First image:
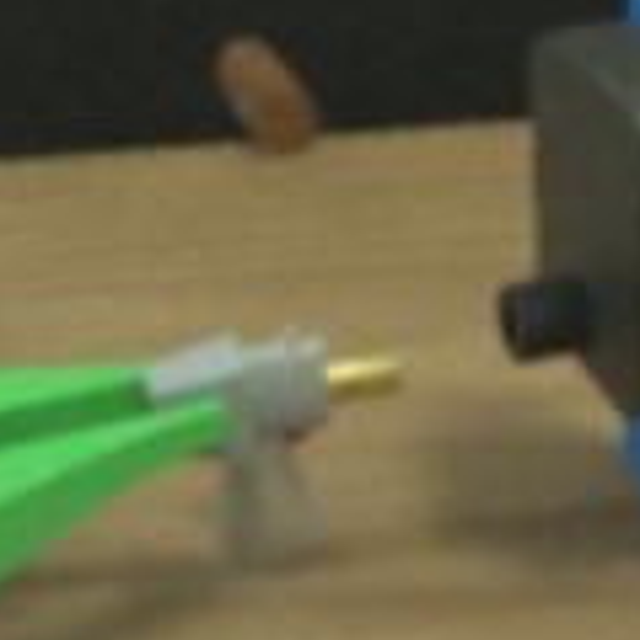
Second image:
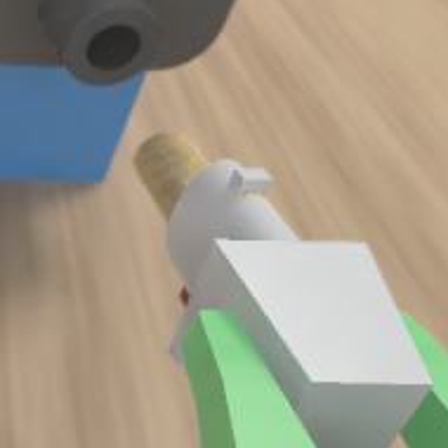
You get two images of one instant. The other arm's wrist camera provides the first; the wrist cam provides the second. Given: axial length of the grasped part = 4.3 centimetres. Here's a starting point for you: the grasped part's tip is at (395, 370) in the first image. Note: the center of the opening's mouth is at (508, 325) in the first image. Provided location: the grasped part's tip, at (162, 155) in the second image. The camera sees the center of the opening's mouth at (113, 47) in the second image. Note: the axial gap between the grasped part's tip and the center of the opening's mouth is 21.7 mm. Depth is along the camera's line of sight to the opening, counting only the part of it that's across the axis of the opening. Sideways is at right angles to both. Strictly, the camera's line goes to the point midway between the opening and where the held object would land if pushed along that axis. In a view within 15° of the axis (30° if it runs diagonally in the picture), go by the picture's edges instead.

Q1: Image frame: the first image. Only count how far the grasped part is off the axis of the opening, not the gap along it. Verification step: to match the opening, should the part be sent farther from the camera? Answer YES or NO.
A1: NO
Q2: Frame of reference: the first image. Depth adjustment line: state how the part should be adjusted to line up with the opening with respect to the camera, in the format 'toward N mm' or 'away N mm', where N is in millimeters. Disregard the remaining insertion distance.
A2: toward 2.4 mm
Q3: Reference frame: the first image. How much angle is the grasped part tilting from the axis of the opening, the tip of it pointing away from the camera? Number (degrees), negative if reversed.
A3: -1
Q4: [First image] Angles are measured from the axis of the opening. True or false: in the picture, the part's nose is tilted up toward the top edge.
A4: False
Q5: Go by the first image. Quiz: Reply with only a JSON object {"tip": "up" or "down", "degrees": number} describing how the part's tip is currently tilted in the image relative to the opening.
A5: {"tip": "down", "degrees": 2}
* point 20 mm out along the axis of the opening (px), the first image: (403, 347)
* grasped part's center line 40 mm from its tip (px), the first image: (171, 409)
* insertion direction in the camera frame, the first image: [0.94, -0.22, 0.25]
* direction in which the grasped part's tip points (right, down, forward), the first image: [0.96, -0.18, 0.23]
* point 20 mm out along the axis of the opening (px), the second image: (169, 121)
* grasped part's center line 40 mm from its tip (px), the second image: (327, 397)
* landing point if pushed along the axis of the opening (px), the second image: (104, 72)
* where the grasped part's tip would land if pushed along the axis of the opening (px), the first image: (509, 347)
